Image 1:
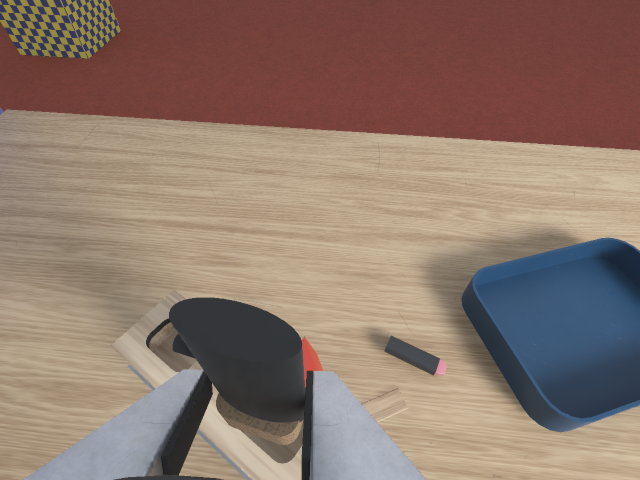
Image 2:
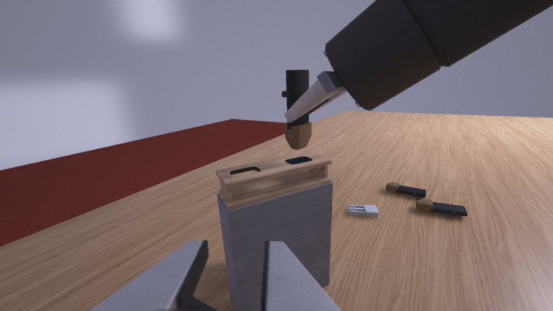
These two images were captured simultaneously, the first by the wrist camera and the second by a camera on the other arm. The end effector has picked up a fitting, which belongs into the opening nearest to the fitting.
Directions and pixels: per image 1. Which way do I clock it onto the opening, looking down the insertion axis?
Clockwise
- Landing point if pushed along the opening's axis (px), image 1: (272, 425)

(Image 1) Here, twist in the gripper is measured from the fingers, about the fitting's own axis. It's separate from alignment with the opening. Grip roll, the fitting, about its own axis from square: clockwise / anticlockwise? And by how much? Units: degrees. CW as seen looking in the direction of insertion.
17° clockwise
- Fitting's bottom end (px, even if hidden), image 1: (269, 417)
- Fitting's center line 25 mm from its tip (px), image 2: (298, 120)
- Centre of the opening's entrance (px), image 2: (298, 160)
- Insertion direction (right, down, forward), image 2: [0.04, 0.95, 0.31]
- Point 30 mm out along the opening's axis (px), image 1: (263, 401)
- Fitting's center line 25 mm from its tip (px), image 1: (260, 394)
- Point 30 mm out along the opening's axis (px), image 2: (298, 128)

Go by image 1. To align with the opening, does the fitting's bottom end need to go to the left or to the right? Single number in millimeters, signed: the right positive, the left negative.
0.0
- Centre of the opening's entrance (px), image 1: (272, 425)
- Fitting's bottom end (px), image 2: (298, 147)
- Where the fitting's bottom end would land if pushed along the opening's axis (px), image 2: (298, 160)
